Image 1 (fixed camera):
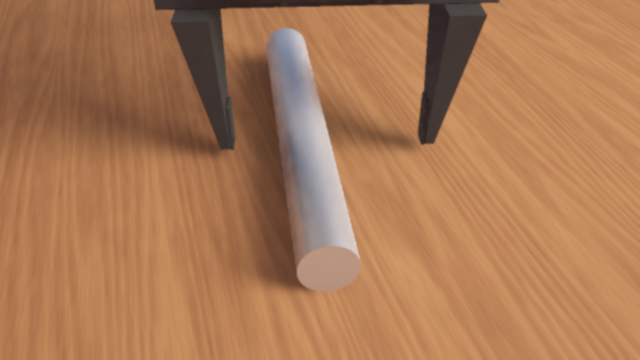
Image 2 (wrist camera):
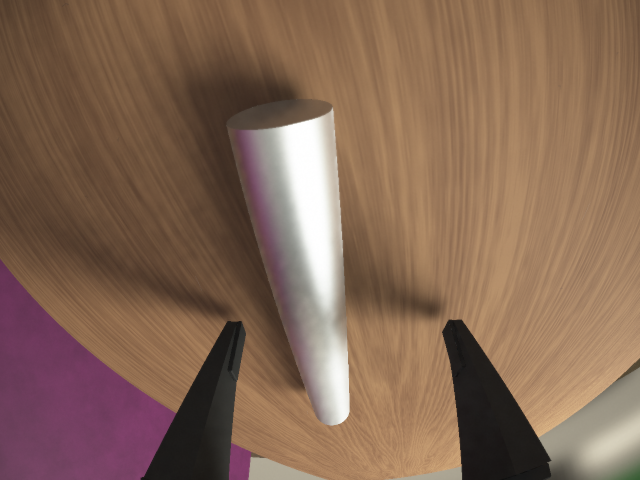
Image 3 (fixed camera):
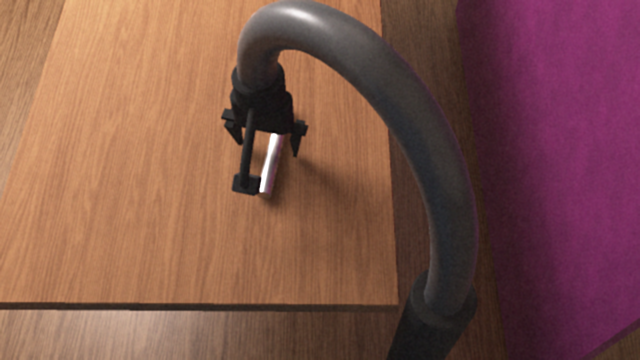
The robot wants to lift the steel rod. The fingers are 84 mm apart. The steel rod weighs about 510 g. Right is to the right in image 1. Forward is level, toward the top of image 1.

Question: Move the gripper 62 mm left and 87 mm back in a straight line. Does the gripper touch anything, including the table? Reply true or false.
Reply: true
